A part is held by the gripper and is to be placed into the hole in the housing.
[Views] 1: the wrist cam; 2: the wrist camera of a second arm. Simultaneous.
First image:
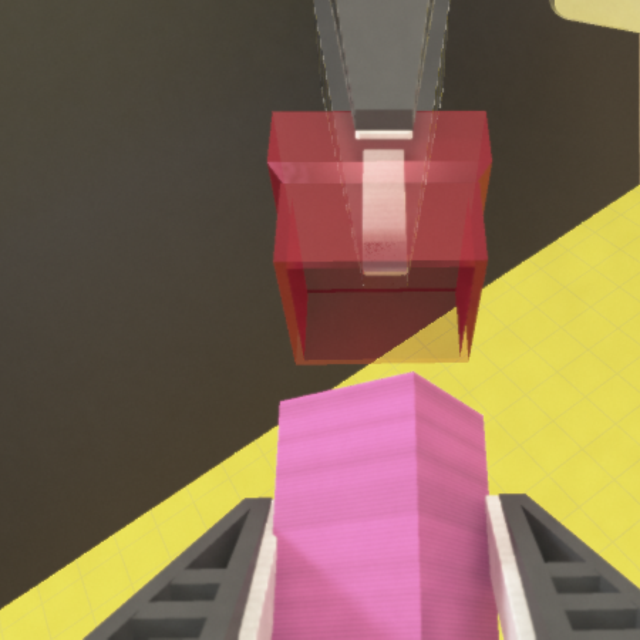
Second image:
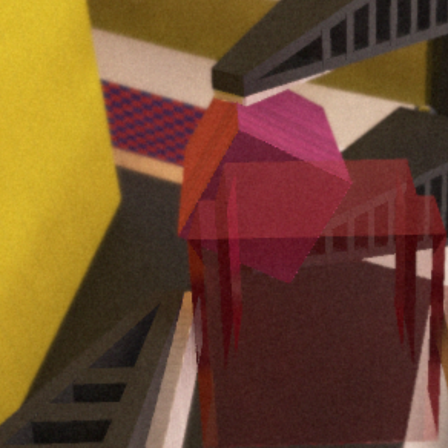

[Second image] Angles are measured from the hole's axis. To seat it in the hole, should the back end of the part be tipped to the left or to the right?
right
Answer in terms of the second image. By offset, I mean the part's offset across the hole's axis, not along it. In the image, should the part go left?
No
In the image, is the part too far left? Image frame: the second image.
Yes
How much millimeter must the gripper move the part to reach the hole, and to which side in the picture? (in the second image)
7 mm to the right
